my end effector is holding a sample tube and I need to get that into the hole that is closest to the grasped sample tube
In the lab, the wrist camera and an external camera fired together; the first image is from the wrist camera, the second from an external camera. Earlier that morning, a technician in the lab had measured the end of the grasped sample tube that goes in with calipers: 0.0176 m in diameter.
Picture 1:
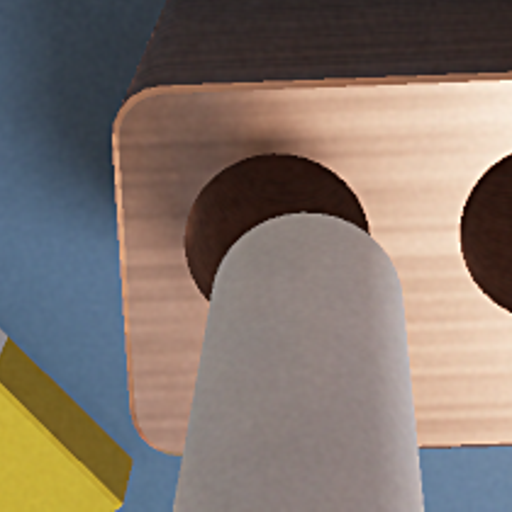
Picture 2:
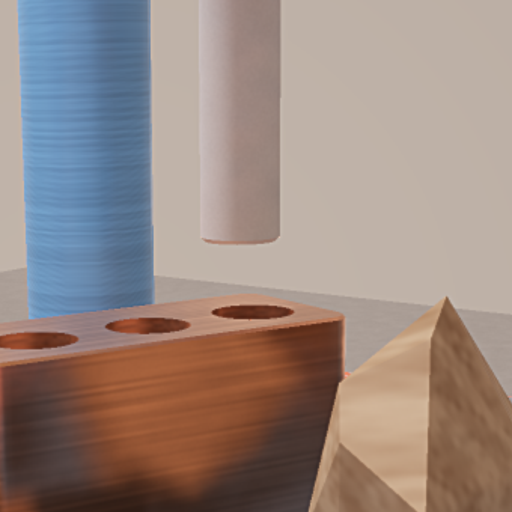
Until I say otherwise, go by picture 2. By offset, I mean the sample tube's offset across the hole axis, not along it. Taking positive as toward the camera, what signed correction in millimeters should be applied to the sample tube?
-1.8 mm

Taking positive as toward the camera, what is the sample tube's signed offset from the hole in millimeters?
+1.8 mm

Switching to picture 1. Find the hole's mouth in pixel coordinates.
(277, 243)

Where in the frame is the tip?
(307, 301)

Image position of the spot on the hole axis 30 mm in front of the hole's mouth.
(267, 356)

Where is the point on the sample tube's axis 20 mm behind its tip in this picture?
(303, 386)

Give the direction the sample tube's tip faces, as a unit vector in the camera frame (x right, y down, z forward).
[0.04, -0.17, 0.99]

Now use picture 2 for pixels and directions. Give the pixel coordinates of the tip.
(240, 240)

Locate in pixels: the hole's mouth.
(252, 312)

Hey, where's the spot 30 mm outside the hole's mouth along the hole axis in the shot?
(252, 178)

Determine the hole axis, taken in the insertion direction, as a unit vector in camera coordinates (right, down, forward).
[0.03, 0.98, 0.21]

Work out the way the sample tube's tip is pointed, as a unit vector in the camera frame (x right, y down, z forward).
[0.03, 0.98, 0.21]

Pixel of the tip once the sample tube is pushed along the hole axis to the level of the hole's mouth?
(240, 313)

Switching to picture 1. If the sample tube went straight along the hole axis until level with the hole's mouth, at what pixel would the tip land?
(309, 243)
